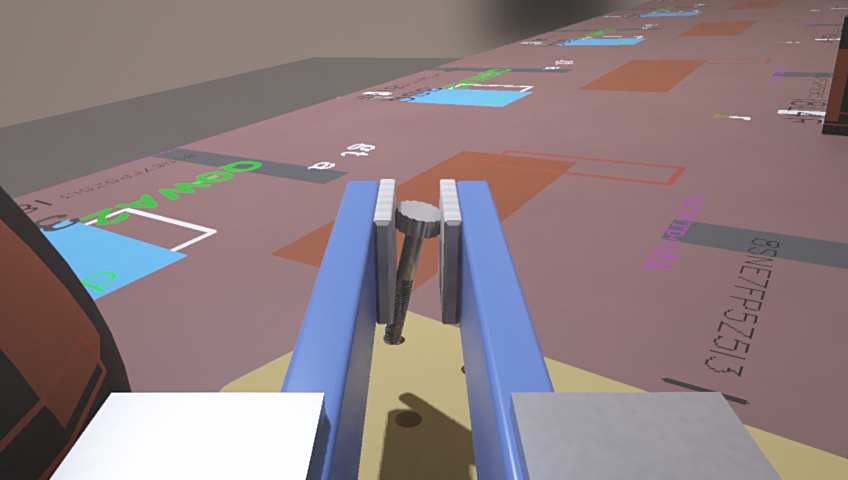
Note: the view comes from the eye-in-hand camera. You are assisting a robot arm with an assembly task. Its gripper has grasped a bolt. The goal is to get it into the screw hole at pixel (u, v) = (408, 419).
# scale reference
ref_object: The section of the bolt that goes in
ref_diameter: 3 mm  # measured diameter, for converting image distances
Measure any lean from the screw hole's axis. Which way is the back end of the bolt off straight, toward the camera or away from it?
Toward the camera, by 8°.
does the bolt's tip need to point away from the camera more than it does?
no
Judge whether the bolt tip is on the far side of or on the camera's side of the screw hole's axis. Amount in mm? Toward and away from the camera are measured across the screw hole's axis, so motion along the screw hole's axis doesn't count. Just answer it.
9.8 mm to the far side
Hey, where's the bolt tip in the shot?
(391, 339)
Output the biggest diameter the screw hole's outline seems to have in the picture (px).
27
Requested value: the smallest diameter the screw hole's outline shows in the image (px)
16
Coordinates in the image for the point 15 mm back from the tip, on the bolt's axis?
(409, 260)
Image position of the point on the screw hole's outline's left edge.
(394, 419)
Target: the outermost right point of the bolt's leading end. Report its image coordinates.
(400, 340)
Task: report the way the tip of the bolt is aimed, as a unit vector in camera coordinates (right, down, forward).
[-0.21, 0.88, 0.43]
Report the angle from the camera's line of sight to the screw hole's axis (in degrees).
54
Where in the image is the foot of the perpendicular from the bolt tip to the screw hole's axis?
(407, 370)
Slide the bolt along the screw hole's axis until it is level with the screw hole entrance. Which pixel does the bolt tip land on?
(392, 384)
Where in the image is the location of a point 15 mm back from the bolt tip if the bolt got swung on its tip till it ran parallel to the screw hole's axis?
(389, 253)
